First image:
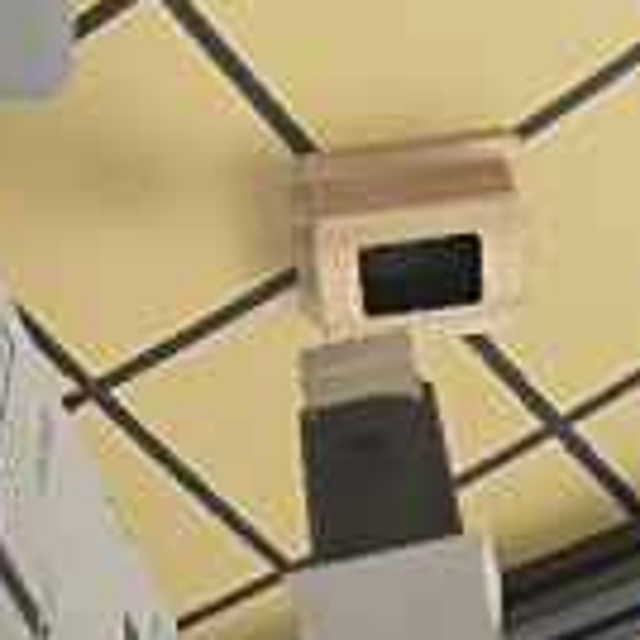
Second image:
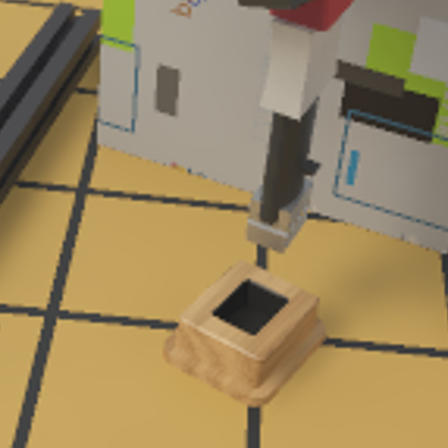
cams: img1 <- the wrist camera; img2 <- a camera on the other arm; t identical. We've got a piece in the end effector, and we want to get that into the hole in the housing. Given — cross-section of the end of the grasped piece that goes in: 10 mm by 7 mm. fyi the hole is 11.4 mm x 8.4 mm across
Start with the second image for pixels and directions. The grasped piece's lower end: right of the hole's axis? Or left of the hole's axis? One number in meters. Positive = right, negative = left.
0.0023
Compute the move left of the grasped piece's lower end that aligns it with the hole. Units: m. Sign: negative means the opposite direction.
0.0023
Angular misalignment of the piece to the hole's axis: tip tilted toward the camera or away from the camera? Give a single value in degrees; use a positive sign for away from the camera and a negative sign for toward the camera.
1
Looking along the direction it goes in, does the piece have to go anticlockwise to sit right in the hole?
No
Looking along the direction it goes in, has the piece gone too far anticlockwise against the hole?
Yes
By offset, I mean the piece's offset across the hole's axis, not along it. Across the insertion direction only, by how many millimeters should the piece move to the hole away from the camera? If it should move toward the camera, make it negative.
-6.5 mm
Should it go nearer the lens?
Yes
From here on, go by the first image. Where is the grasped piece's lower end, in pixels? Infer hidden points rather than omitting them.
(360, 365)
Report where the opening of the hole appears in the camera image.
(421, 276)
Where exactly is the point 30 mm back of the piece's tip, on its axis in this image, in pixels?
(394, 594)
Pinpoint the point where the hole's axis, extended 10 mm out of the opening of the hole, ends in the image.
(433, 338)
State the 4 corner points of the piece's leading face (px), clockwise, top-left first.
(300, 350), (404, 325), (419, 379), (317, 403)
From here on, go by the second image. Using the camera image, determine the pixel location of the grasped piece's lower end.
(275, 231)
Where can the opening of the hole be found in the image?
(250, 306)
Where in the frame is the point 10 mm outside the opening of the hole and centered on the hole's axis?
(257, 261)
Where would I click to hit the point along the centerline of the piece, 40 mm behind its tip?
(309, 22)
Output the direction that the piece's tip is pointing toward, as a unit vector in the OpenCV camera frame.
[-0.14, 0.77, 0.62]
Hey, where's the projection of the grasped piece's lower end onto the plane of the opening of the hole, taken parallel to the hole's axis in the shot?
(267, 283)
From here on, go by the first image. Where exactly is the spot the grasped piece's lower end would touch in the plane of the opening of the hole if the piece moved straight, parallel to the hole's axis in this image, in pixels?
(351, 292)
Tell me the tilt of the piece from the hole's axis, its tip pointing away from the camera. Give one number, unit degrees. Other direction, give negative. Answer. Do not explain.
1
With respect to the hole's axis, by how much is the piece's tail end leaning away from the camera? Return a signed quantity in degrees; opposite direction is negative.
-1
